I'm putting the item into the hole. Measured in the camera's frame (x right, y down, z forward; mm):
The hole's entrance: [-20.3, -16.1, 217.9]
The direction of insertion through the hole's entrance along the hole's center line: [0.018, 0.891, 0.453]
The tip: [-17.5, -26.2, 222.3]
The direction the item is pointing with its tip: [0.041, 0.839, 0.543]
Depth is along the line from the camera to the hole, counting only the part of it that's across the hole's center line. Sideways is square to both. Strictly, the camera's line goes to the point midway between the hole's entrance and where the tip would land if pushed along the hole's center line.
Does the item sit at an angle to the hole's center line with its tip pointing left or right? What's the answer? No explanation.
right
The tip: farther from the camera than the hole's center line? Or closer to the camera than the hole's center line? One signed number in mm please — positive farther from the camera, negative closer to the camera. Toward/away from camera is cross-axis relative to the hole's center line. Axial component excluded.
8
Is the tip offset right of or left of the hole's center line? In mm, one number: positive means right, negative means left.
4
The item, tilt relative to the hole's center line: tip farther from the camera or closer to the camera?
farther
